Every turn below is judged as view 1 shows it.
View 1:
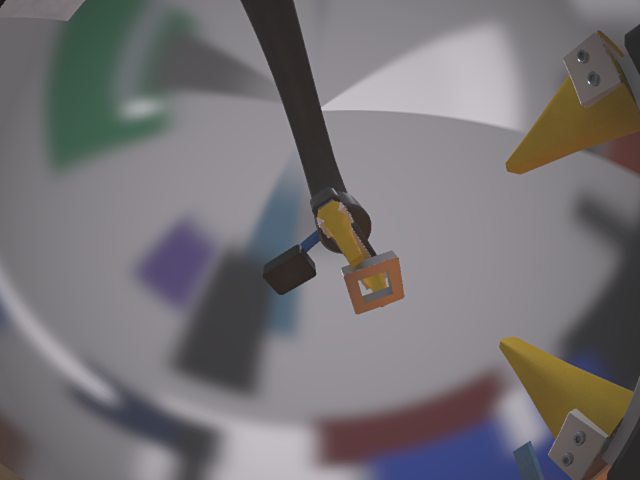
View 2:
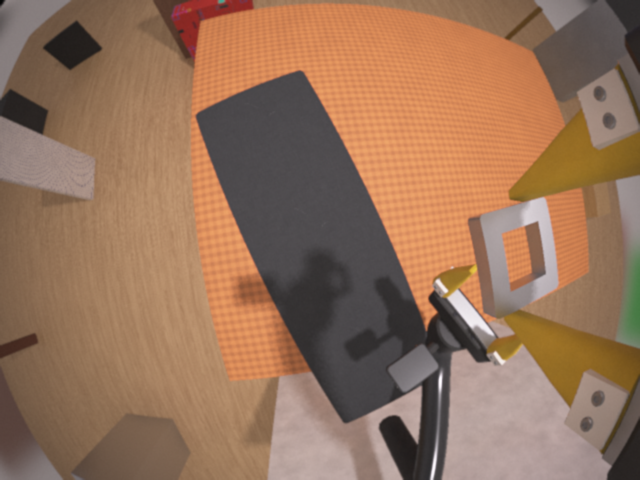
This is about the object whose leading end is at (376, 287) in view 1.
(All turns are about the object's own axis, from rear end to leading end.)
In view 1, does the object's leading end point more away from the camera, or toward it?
Toward

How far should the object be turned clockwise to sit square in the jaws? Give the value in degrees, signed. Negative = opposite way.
-16

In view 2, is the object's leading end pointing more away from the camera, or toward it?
Away
